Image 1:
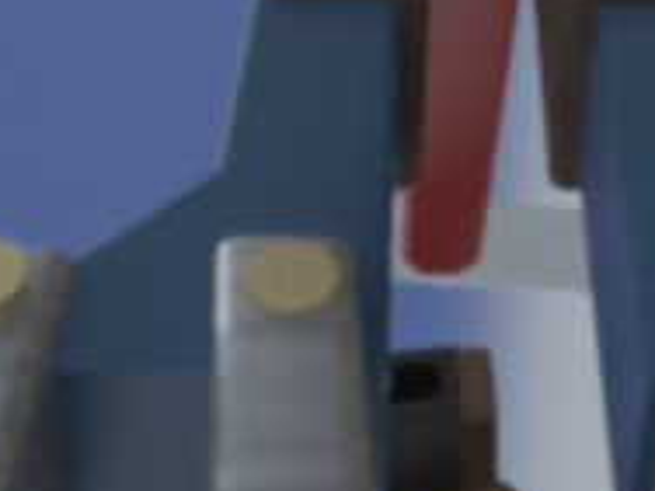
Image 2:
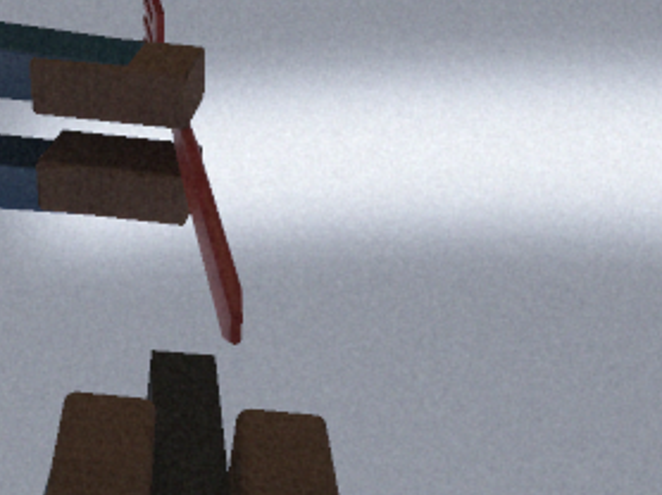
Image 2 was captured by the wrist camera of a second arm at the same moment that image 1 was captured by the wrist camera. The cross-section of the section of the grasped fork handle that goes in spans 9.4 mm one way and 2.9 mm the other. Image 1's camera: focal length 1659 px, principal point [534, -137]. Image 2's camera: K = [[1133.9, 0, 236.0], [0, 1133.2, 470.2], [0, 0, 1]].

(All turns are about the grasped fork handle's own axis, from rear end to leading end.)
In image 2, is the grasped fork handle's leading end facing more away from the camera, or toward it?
Toward
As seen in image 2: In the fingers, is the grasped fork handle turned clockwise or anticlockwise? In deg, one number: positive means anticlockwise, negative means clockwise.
0
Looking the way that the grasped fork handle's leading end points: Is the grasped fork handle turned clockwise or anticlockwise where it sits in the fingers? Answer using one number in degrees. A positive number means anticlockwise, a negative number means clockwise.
0
